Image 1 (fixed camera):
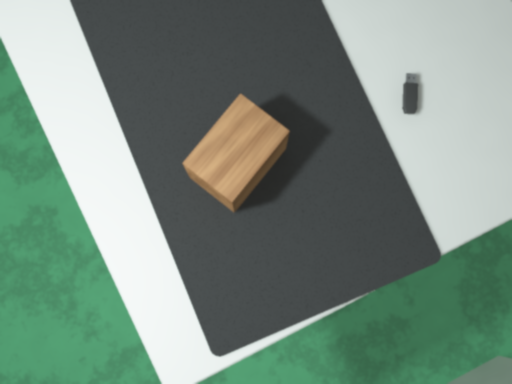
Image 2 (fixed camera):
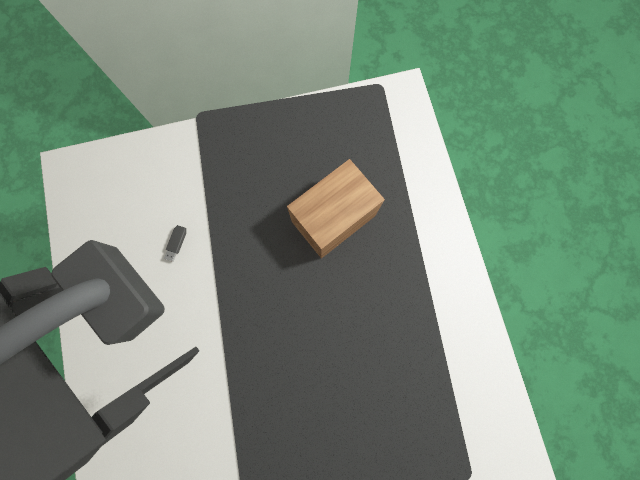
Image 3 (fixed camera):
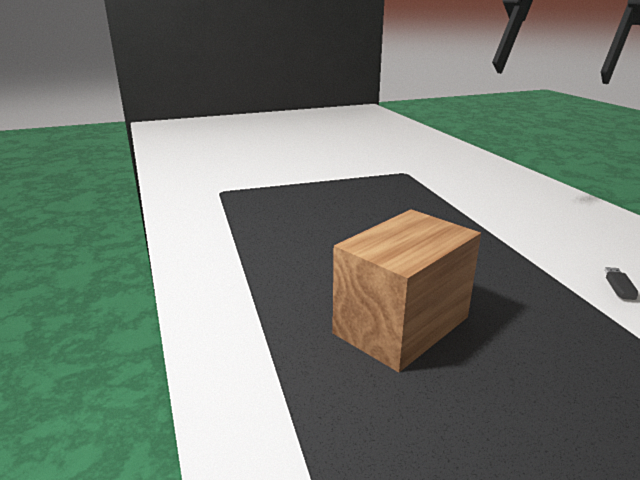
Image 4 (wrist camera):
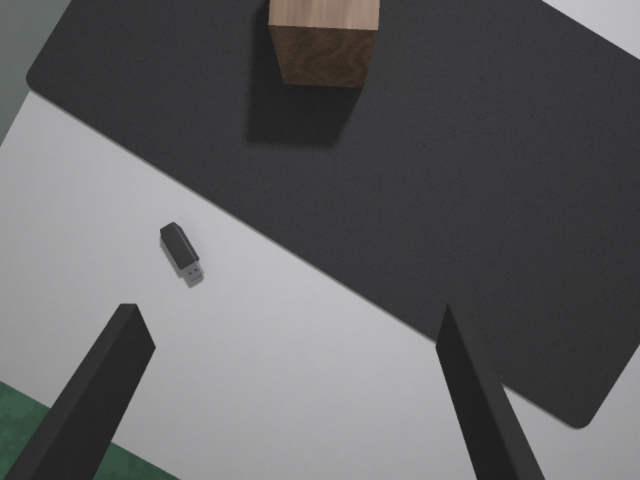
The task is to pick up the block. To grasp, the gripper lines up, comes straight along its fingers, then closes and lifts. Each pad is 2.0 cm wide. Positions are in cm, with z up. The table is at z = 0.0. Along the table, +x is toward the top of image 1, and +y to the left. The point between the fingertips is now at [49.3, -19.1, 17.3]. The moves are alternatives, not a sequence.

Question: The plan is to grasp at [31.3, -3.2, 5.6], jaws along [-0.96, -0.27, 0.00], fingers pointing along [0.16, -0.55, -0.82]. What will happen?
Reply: It slips out as the fingers close.

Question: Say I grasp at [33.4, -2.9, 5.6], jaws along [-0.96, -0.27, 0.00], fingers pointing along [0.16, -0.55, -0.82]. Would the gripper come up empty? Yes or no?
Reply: Yes

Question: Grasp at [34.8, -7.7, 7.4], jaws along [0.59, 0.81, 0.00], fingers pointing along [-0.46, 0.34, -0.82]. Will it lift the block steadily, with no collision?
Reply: Yes

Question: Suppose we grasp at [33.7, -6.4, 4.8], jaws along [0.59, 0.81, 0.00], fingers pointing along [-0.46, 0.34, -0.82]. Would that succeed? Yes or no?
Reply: Yes

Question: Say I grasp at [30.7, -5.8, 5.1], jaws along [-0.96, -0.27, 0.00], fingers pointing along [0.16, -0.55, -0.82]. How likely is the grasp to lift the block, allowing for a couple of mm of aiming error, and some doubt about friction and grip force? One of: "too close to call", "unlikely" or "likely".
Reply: unlikely

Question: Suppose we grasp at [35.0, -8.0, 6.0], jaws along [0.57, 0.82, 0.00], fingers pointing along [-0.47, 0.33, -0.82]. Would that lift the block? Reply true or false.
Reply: true
